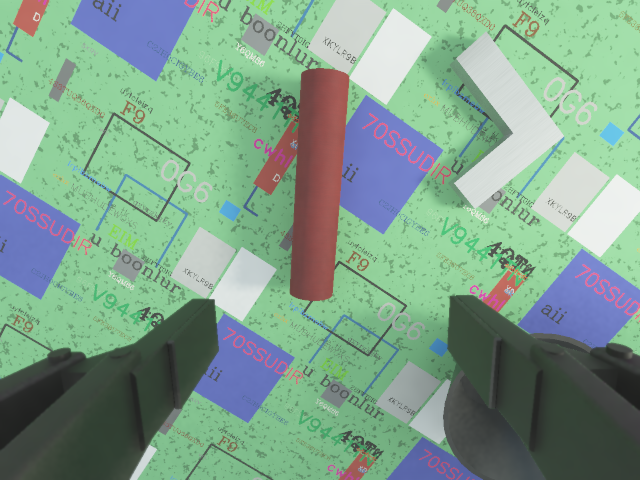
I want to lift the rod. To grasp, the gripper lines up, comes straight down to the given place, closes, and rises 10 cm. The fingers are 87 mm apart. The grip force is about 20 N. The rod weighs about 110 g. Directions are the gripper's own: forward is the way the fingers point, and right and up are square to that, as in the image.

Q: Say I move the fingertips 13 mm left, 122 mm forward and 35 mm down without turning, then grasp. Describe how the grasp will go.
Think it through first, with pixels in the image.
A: Open fingertips: [257, 299] and [371, 297]
Their height above the table: 11 mm
Way in: clear.
The fingers overlap it by 21 mm from their tips.
Width at the pads: 31 mm
Once gripped, the pads press on it head-on.
Weight: about 110 g
Center of mass: [317, 191], 74 mm horizontally from the middle of where it's gripped
The pads can hold that.
Answer: It's held firmly, and lifts cleanly.
